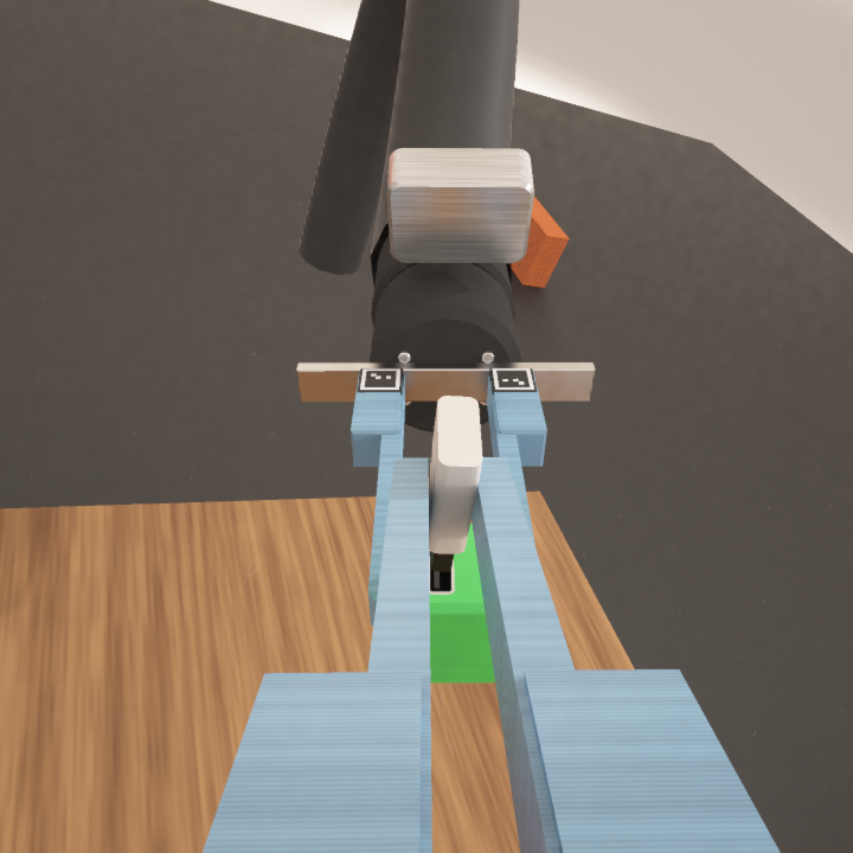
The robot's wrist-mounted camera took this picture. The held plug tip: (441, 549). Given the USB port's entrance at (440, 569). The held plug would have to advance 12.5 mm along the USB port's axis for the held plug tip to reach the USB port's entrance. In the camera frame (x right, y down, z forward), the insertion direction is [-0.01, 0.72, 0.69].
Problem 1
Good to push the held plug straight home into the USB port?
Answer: No. Tilt the held plug's tail end 4° left and 3° to the far side, pivoting on its tip. Shift the held plug 3.0 mm to the far side. Then push it straight in.

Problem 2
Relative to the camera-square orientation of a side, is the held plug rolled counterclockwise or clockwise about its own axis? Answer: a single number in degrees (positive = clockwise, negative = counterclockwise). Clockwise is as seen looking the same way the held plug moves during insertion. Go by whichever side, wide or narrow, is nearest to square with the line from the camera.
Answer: -8
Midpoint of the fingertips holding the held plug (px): (449, 486)
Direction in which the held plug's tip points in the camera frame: [-0.08, 0.68, 0.73]
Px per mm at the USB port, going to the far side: 3.4
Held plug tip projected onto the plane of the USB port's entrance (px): (440, 580)
